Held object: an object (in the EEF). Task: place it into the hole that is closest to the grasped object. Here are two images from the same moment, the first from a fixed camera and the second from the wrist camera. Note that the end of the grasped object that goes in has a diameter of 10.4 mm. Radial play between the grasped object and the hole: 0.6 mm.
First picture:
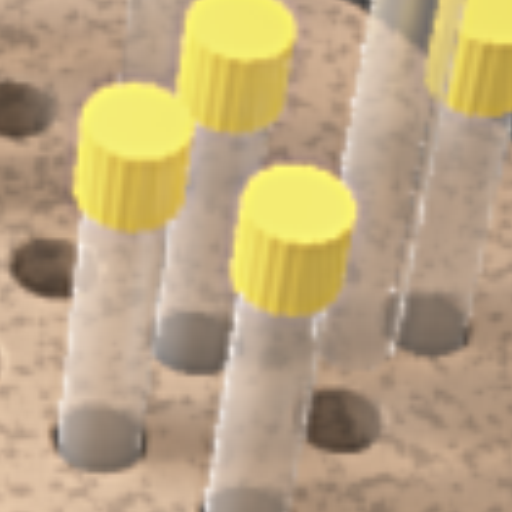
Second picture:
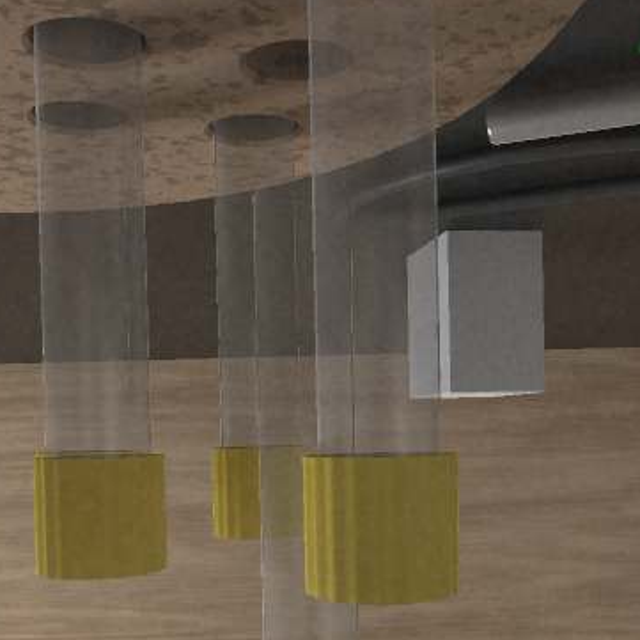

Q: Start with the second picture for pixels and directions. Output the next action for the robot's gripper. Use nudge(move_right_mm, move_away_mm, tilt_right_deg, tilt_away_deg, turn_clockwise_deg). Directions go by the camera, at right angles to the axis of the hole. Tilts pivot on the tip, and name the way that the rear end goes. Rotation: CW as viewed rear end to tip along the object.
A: nudge(0.0, 0.1, 0, 0, 0)
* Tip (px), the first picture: (352, 344)
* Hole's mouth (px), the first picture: (338, 417)
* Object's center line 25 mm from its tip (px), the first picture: (381, 195)
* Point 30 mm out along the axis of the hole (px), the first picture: (372, 244)
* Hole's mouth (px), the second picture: (298, 65)
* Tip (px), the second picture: (301, 187)
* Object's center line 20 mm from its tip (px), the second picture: (305, 374)
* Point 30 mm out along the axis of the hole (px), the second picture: (305, 347)
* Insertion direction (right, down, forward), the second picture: [-0.02, -1.00, -0.02]
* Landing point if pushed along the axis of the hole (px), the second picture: (298, 65)
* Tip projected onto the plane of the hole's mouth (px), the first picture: (339, 416)
